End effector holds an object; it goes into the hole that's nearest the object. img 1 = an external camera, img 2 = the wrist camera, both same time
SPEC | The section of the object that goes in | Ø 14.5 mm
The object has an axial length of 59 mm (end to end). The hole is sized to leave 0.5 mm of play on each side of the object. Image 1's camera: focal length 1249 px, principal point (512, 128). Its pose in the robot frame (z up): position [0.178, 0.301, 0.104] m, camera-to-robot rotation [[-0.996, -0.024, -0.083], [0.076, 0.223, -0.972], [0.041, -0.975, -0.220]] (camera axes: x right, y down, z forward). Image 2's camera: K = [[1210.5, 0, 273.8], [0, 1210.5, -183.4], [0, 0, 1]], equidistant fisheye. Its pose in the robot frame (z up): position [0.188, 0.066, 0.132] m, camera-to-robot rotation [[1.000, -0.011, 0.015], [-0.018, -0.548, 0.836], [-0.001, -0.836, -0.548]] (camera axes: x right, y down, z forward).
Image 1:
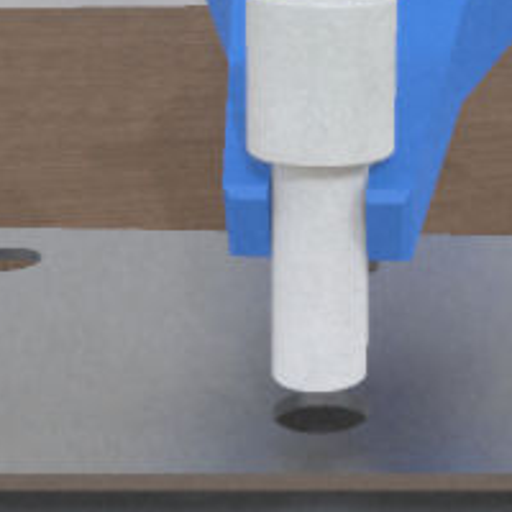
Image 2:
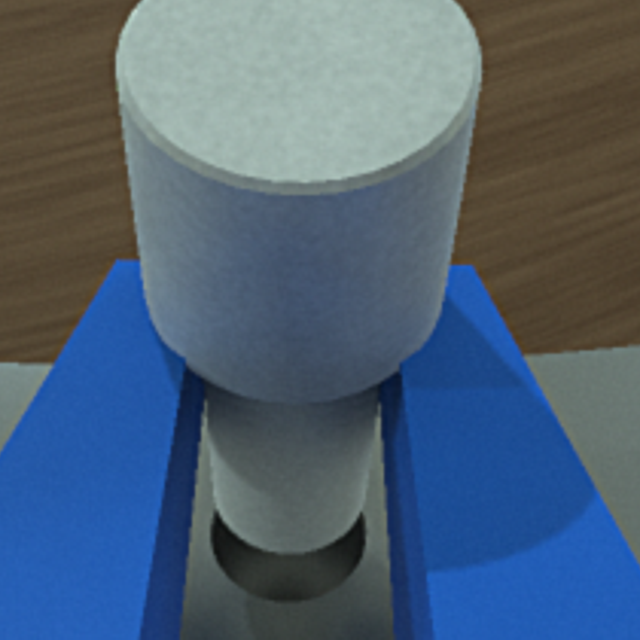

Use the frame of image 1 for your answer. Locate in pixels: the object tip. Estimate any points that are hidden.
(319, 371)
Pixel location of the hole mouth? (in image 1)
(320, 411)
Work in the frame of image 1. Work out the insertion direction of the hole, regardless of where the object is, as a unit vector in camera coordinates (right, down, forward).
[-0.04, 0.97, 0.22]
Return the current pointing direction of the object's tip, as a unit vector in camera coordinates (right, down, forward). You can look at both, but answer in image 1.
[-0.04, 0.97, 0.23]
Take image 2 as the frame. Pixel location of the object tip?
(289, 486)
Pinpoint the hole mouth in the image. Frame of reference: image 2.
(288, 532)
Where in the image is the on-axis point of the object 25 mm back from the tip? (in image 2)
(292, 354)
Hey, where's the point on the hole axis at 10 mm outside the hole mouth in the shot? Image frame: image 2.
(289, 492)
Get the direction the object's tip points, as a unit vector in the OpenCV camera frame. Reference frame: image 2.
[0.00, 0.84, 0.54]
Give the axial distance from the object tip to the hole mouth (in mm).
7.5
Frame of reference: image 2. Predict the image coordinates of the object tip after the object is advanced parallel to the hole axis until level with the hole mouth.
(288, 516)
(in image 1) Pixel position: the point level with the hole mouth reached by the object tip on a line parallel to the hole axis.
(319, 416)
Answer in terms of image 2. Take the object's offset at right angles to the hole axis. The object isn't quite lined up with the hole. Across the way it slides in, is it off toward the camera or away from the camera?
away
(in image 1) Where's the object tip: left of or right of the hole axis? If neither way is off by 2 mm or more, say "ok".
ok
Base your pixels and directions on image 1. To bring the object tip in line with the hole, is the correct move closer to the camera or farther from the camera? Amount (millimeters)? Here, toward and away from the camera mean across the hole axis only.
1.8 mm farther
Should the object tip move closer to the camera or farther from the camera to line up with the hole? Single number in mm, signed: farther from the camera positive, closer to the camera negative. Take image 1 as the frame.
1.8
